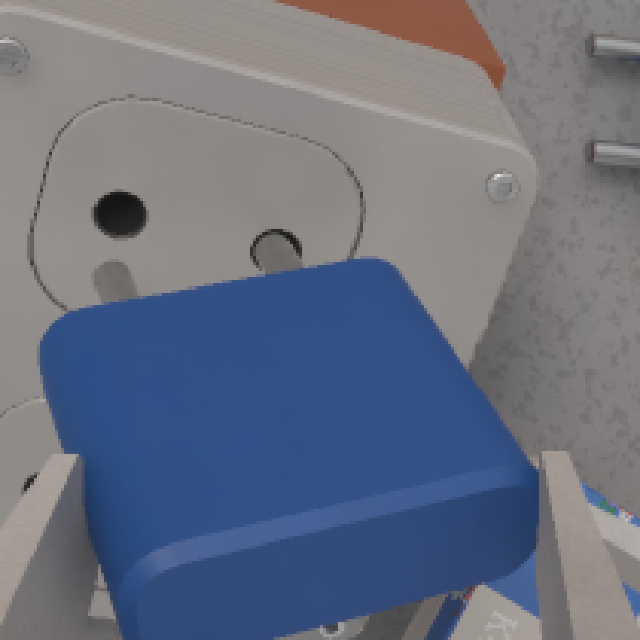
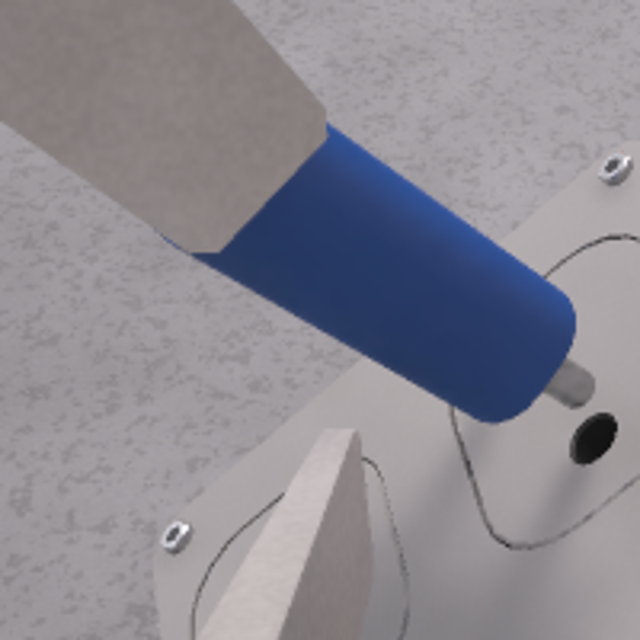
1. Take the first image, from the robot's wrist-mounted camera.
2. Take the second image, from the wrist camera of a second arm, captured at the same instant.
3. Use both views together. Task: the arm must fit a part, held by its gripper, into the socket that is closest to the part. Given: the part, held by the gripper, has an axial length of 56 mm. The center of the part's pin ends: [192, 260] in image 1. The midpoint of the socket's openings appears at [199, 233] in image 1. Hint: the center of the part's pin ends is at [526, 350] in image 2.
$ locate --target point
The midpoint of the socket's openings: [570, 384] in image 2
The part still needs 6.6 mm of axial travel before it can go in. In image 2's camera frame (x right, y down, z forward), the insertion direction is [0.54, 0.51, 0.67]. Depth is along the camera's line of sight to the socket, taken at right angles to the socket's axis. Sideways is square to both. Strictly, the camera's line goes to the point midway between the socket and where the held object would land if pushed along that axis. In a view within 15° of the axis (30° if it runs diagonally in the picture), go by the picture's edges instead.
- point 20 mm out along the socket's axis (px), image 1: [207, 314]
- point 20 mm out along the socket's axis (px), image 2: [447, 283]
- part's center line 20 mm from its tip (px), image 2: [407, 272]
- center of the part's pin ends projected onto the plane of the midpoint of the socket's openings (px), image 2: [564, 381]
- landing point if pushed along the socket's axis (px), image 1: [190, 235]
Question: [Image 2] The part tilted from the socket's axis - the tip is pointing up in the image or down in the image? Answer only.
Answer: up
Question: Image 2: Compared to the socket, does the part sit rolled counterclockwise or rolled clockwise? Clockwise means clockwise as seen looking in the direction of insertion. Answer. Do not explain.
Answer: counterclockwise
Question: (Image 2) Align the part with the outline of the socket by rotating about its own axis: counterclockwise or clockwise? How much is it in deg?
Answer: 19° clockwise
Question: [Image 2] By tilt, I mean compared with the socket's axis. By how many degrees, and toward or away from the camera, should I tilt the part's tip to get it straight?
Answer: 12 degrees, toward the camera.
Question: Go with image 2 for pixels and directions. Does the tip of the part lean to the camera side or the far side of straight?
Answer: It leans to the far side, by 12°.
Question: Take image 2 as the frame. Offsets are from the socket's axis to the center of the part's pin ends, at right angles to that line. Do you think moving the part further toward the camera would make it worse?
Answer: No
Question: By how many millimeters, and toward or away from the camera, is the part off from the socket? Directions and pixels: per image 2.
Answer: 1.1 mm away from the camera.
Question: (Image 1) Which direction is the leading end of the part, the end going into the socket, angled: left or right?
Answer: left
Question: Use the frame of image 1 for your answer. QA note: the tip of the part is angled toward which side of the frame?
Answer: Left
